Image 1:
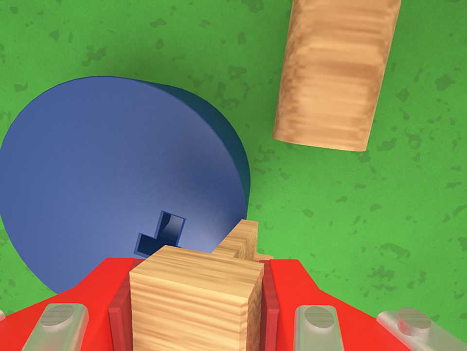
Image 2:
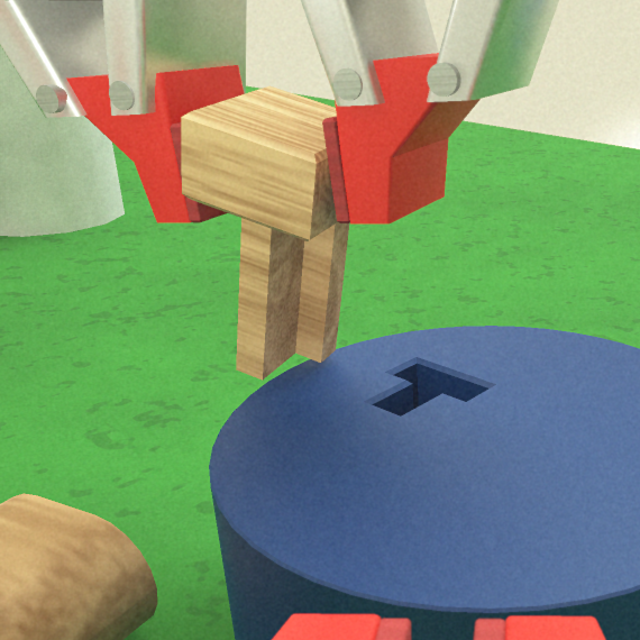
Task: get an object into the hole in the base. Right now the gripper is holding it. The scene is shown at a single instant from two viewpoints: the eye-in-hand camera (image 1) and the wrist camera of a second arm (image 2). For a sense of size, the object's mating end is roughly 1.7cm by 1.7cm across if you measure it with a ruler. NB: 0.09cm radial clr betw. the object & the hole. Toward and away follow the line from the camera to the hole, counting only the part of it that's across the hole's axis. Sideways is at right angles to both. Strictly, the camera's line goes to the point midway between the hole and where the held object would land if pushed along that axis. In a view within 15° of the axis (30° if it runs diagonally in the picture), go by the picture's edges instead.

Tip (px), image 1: (248, 244)
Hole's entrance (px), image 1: (166, 239)
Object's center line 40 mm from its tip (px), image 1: (199, 319)
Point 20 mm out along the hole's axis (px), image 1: (144, 270)
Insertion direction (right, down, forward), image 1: [0.10, -0.25, 0.96]
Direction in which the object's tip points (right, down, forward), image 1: [0.31, -0.17, 0.94]
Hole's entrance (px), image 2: (420, 388)
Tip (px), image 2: (274, 354)
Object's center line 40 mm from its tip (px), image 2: (287, 160)
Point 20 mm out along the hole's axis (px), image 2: (416, 288)
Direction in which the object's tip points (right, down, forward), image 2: [-0.22, 0.82, 0.53]
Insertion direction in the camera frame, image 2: [-0.03, 0.90, 0.43]
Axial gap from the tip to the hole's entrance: 2.9 mm
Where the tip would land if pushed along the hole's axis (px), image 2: (276, 368)
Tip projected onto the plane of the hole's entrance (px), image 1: (249, 240)
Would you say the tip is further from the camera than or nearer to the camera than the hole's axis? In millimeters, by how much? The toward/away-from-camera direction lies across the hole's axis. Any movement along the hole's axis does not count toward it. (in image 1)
Nearer, 11.8 mm
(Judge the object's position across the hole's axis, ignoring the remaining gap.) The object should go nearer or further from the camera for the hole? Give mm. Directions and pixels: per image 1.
Further, 11.8 mm.
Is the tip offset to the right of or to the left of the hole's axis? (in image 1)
Right
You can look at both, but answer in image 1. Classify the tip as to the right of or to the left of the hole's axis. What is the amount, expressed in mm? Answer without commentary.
Right, 27.7 mm
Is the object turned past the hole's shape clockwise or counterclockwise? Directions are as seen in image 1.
counterclockwise
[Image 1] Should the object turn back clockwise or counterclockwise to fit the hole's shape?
clockwise
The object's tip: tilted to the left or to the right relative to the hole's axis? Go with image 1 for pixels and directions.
Right
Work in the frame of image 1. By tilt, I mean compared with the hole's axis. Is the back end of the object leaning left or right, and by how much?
Left, 13°
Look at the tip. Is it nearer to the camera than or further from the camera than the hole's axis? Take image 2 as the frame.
Further
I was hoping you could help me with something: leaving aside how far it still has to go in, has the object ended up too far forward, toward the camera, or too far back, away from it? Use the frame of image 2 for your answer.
back
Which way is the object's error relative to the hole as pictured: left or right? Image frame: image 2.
Left
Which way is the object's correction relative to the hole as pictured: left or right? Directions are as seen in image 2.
Right
